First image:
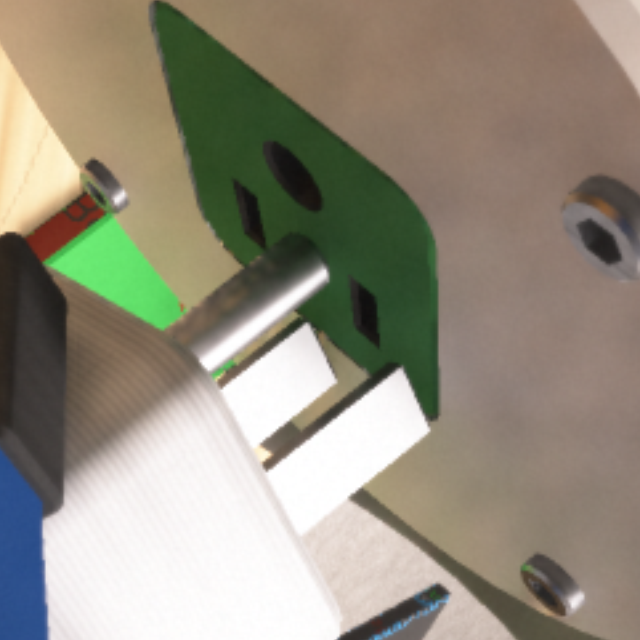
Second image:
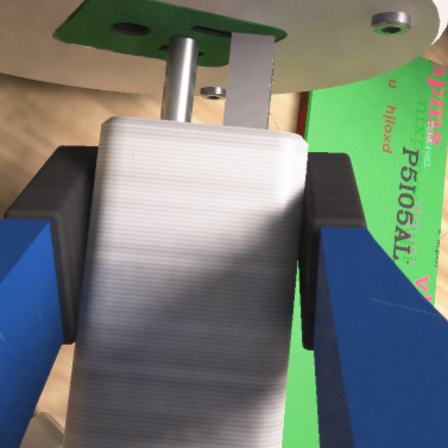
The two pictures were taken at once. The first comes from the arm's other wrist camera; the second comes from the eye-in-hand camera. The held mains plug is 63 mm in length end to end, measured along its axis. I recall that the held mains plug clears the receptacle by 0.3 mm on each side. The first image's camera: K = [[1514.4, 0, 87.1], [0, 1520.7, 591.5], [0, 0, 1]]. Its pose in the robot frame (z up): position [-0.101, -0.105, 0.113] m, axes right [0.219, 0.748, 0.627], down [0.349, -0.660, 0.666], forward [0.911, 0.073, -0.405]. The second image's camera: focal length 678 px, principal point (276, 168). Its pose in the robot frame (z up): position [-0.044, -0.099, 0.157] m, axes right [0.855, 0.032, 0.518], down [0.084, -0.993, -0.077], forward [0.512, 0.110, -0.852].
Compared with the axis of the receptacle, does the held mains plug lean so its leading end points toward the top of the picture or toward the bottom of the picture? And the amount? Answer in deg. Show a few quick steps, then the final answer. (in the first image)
Leading end at (341, 317)
20 mm back along its center line: (137, 477)
If it were straight, that would be at (146, 490)
The difference has a component of 15.1 px toward the top of the picture
At about 13.35 px/mm, that's 15.1 / 13.35 = 1.1 mm
Its tail end leans asin(1.1 / 20) = 3° that way, so its leading end points toward the bottom of the picture
=> down, 3°
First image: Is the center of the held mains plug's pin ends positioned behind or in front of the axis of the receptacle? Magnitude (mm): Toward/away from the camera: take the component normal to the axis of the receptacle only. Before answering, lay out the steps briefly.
The first image: leading end at (341, 317), receptacle at (300, 224)
The second image: leading end at (222, 42), receptacle at (167, 36)
Let g be the gap along the axis, d the offset away from the first image's camera, and s the offset downward in the first image
s ≈ 7.2 mm
In the first image it looks 2.0 mm out along the axis: 0.95 g + 0.32 d - 0.01 s = 2.0
In the second image it looks 8.4 mm across the axis (right is positive): 0.66 d + 0.75 s = 8.4
Solving: g = 0.6 mm, d = 4.5 mm
=> behind, 4.5 mm
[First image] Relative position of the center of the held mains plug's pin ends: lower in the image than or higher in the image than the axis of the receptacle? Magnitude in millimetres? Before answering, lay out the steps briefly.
Leading end at (341, 317), receptacle at (300, 224)
Gap along the axis ≈ 0.6 mm
Pushed straight in, it lands at (347, 312)
Its miss has a component of 97.1 px toward the bottom of the picture
Scale that way ≈ 13.46 px/mm
Offset = 97.1 / 13.46 = 7.2 mm
=> lower, 7.2 mm
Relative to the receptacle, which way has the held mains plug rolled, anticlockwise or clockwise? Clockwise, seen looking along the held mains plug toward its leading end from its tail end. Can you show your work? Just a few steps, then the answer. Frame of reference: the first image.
Across its leading end, its midline runs from (300, 229) to (379, 398)
Matched to the receptacle, that would run from (338, 255) to (344, 372)
So it's rolled about 31° anticlockwise
=> anticlockwise
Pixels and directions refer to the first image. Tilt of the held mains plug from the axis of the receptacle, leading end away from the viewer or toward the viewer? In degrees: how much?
away, 1°
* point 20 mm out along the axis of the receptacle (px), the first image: (95, 403)
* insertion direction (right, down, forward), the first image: [0.75, -0.66, 0.07]
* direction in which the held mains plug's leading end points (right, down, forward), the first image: [0.78, -0.62, 0.10]
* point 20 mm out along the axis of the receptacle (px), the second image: (160, 164)
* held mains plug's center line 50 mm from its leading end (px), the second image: (188, 370)
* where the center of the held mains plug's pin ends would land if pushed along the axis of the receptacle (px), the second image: (222, 38)
